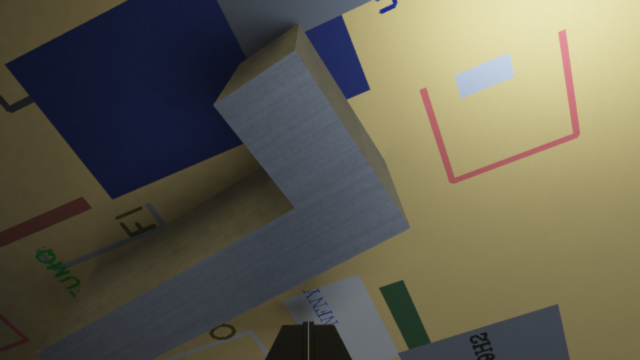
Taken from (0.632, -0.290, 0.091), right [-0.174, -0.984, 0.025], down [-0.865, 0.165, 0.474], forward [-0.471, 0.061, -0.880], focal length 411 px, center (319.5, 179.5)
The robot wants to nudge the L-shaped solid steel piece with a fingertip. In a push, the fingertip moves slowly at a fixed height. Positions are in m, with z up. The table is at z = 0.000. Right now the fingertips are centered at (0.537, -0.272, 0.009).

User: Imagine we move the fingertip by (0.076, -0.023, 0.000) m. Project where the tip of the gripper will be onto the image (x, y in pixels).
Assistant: (351, 58)

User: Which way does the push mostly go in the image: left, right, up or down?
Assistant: up

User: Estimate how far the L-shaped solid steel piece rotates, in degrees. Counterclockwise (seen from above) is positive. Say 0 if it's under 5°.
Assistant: 32
